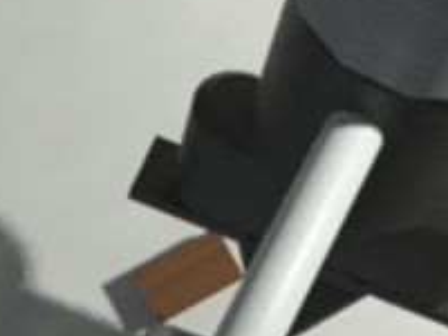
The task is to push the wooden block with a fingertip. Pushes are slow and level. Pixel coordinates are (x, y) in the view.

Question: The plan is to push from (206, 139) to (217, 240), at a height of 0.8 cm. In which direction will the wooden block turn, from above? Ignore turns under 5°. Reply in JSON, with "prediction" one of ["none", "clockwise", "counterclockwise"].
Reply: {"prediction": "clockwise"}
